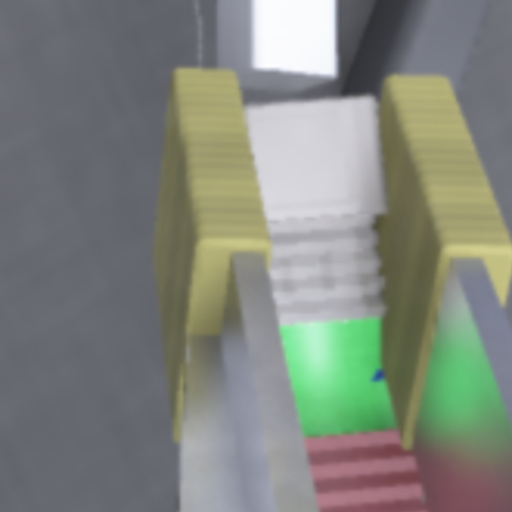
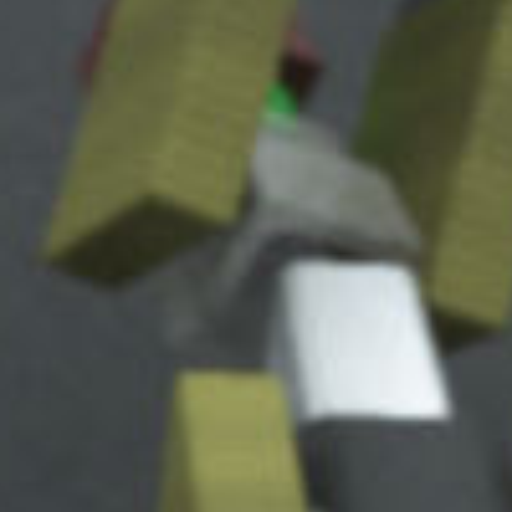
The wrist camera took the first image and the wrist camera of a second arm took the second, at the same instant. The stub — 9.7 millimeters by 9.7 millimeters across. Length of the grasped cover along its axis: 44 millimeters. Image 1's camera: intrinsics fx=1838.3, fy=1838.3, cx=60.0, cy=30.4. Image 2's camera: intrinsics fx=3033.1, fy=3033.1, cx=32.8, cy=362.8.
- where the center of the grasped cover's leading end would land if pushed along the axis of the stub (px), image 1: (294,83)
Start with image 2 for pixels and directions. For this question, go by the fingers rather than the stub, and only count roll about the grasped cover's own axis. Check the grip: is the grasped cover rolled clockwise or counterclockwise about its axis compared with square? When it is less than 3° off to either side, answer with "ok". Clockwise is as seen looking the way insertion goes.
ok
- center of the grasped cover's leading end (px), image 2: (302,306)
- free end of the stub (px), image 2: (340,325)
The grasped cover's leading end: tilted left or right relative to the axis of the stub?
right
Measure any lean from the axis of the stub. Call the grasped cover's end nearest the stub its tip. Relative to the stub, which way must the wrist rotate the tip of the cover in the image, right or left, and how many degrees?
Left, 7 degrees
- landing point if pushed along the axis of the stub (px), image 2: (307,326)
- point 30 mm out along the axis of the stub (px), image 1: (278,381)
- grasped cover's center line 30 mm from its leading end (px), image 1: (328,410)
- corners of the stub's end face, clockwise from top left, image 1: (210,84), (257,66), (342,76), (292,93)
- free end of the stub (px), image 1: (275,80)
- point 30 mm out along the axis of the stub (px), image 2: (295,124)
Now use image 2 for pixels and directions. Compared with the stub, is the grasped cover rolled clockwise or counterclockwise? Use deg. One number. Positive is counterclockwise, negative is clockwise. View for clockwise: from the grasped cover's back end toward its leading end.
20
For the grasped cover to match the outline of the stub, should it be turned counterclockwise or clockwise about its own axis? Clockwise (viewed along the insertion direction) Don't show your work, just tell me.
clockwise
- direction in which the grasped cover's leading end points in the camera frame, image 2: [0.15, 0.53, -0.84]
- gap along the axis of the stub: 2.8 mm
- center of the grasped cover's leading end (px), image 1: (294,109)
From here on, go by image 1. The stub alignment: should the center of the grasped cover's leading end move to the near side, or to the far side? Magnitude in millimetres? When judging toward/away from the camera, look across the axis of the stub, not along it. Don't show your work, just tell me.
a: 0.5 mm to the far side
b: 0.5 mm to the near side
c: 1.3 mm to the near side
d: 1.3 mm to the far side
c
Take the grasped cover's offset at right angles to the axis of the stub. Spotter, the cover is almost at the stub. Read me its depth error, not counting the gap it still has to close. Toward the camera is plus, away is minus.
-1.3 mm
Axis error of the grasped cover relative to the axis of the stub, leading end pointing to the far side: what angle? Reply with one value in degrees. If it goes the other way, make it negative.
-4
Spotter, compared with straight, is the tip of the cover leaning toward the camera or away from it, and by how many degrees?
Toward the camera, 4°
